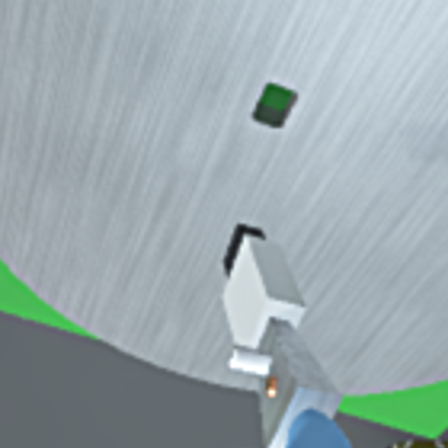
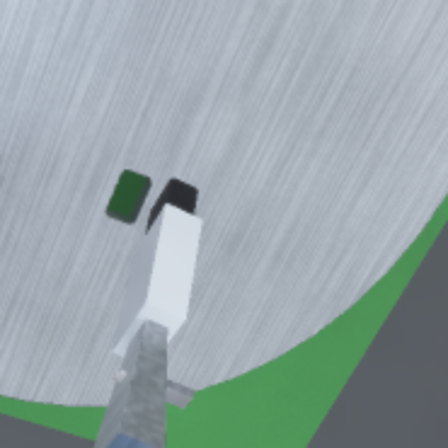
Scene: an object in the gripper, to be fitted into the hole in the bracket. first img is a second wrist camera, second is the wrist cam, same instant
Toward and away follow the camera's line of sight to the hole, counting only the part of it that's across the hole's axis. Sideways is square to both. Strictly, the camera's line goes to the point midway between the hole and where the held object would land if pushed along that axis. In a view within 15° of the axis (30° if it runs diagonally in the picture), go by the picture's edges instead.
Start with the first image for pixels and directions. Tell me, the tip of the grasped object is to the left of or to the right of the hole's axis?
Left
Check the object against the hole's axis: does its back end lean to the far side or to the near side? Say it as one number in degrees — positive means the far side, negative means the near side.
-23
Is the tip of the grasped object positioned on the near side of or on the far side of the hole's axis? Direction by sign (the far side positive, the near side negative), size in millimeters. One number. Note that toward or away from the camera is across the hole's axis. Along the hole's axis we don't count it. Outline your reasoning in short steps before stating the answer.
The first image: tip at [242, 245], hole at [274, 107]
The second image: tip at [174, 200], hole at [128, 197]
Let g be the gap along the axis, d the offset away from the first image's camera, and s the offset to the right in the first image
s ≈ -1.8 mm
In the first image it looks 20.2 mm out along the axis: 0.65 g + 0.76 d + 0.01 s = 20.2
In the second image it looks 3.1 mm out along the axis: 0.34 g - 0.78 d - 0.52 s = 3.1
Solving: g = 22.8 mm, d = 7.1 mm
Answer: 7.1
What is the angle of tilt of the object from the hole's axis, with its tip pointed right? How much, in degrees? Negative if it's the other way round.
-13
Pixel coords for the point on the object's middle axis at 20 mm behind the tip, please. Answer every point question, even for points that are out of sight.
[265, 313]
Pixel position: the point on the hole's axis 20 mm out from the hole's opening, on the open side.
[261, 200]
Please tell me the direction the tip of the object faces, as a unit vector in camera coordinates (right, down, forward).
[-0.19, -0.62, 0.76]
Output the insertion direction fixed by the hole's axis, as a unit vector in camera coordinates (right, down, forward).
[0.09, -0.87, 0.49]
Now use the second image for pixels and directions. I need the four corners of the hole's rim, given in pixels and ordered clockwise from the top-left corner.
[123, 168], [153, 180], [133, 226], [104, 215]
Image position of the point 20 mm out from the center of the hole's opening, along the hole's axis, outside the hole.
[148, 241]
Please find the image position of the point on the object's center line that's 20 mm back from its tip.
[154, 302]
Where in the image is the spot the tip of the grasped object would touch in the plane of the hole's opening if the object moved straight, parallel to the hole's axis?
[147, 153]
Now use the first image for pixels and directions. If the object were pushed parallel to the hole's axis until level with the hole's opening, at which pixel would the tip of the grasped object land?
[258, 140]
